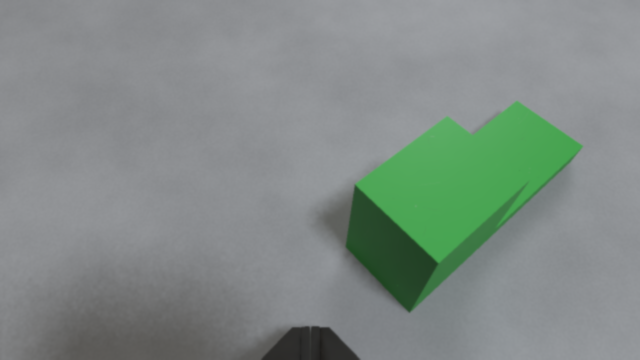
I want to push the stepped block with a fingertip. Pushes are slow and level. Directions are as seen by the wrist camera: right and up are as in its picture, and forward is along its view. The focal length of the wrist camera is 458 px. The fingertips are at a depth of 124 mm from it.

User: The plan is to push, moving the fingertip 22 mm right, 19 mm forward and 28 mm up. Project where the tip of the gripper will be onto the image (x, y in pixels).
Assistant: [382, 222]

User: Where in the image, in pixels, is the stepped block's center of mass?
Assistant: [449, 201]

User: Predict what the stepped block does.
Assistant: It slides, and turns clockwise by about 10° (seen from above).

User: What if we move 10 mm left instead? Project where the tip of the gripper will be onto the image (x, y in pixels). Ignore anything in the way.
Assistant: [272, 333]
